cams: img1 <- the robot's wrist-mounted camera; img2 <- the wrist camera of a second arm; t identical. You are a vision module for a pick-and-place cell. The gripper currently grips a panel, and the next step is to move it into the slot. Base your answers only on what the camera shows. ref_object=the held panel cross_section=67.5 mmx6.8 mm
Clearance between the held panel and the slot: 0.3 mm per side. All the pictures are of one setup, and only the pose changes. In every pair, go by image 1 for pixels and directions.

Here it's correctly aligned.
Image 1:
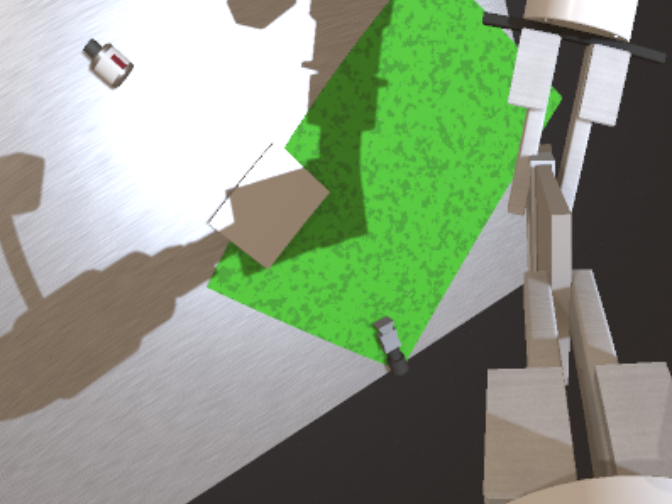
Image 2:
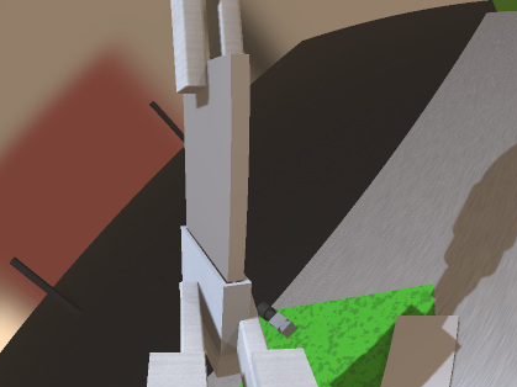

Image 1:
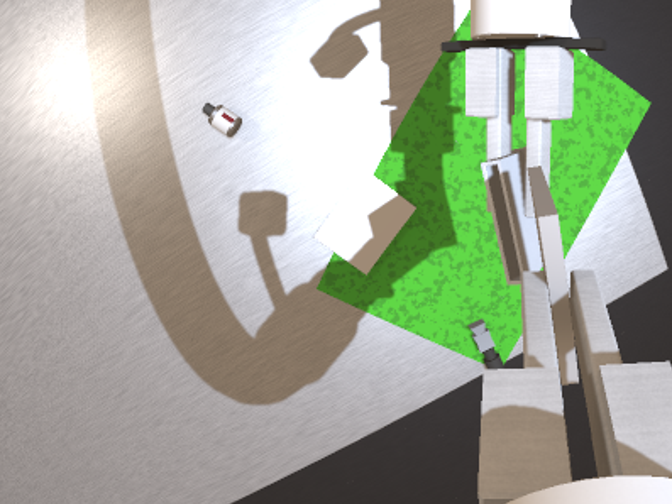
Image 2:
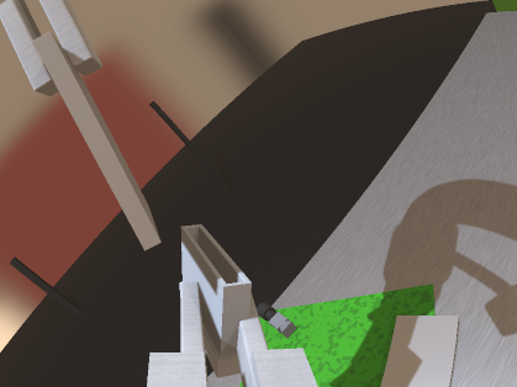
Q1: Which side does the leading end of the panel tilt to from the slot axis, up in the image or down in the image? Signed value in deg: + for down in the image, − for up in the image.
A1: -0.5
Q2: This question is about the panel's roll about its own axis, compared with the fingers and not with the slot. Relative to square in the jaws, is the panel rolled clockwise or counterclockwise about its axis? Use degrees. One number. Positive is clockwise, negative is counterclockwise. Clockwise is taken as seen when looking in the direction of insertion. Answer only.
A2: -7.5
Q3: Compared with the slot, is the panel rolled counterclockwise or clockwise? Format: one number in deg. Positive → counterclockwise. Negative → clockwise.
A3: -3.3
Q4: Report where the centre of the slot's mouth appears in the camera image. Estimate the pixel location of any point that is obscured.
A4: (503, 224)
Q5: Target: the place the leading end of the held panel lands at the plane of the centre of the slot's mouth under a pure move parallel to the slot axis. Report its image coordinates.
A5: (553, 223)

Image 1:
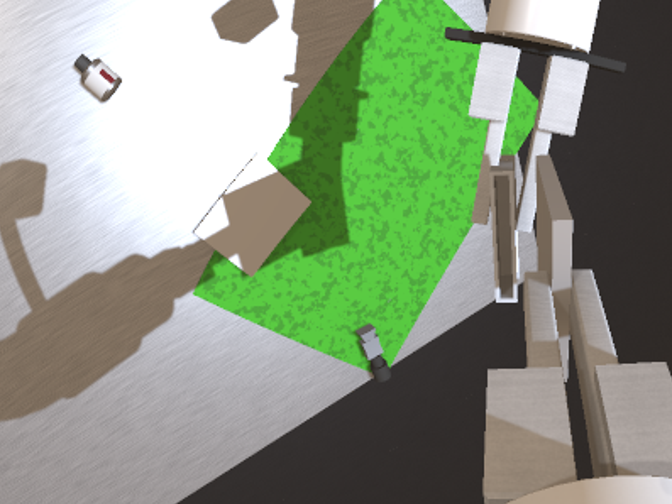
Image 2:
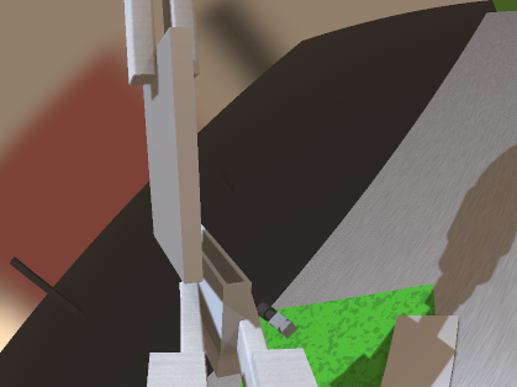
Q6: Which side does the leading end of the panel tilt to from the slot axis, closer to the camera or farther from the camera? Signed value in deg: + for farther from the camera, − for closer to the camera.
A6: -5.8
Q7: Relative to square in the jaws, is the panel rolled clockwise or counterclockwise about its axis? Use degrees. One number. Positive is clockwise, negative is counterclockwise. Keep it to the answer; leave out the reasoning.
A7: 0.0
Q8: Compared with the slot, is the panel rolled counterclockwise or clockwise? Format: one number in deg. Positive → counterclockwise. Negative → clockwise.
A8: 0.0
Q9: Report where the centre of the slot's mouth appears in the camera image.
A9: (504, 239)
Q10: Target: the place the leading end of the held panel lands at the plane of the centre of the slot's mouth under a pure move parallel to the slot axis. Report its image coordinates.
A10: (542, 216)

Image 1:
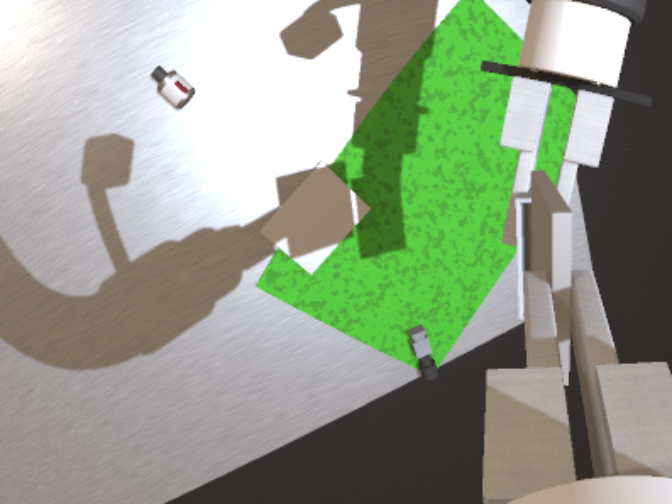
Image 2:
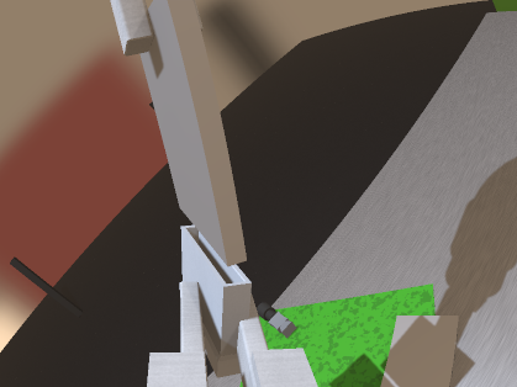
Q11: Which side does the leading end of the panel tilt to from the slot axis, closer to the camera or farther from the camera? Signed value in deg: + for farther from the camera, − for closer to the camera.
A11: 4.2
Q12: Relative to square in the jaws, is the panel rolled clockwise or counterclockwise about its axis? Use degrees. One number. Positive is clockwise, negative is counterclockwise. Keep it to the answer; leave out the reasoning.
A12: 0.2
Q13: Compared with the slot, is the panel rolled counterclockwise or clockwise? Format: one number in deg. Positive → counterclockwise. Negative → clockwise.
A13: 0.0
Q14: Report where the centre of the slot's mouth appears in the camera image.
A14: (527, 261)
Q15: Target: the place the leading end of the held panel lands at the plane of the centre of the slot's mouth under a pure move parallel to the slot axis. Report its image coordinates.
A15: (542, 225)

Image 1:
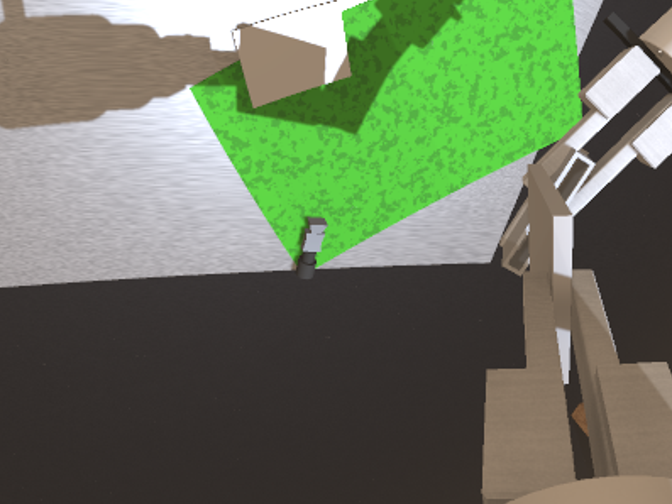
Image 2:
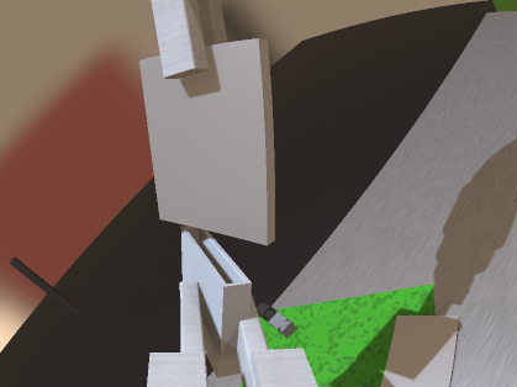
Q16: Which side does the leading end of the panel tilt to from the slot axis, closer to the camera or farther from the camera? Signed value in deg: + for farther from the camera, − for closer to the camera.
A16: -3.1
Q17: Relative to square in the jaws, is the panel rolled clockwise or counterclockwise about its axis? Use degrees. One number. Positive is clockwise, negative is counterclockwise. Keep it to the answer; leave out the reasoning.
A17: 0.1
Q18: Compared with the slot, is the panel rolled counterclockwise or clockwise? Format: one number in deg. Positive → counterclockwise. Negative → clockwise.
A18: 33.2
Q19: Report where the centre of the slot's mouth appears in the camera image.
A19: (547, 215)
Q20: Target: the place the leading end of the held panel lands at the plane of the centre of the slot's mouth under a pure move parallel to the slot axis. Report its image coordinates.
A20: (534, 224)

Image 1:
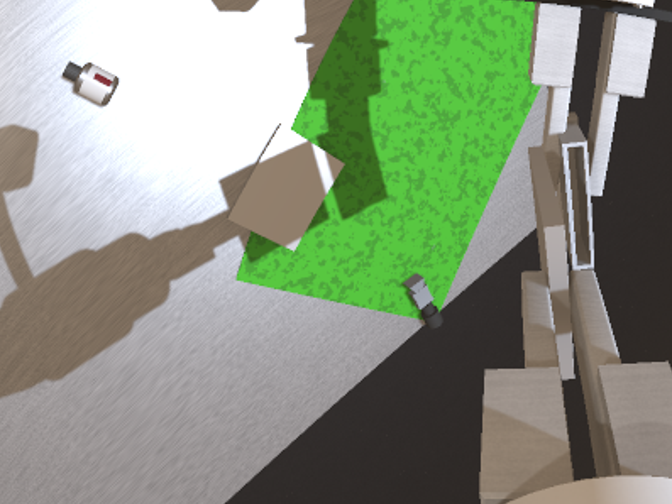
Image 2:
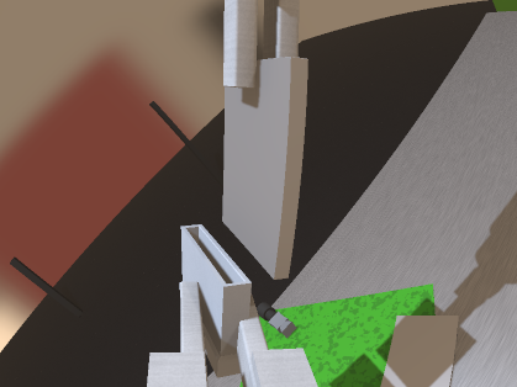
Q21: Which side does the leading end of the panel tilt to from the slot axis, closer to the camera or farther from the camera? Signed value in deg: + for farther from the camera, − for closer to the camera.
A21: 2.1
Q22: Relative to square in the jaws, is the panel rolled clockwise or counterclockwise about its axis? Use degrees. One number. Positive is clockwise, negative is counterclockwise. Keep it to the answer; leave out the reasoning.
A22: -5.1
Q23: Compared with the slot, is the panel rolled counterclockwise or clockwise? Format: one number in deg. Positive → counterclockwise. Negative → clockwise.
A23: -0.7
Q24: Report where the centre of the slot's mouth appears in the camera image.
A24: (579, 209)
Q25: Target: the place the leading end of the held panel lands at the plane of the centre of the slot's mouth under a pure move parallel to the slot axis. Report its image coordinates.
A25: (541, 208)
